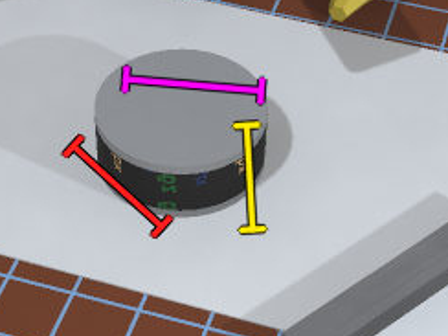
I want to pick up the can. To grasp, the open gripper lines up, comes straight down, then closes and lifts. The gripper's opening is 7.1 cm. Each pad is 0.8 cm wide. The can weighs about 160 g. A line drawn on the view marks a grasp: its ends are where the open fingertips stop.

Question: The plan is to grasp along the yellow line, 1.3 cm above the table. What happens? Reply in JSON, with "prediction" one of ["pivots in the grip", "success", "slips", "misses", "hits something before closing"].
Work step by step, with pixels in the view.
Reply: Open fingertips: [246, 125] and [252, 229]
Way in: a finger hits the can at [256, 93].
Answer: {"prediction": "hits something before closing"}
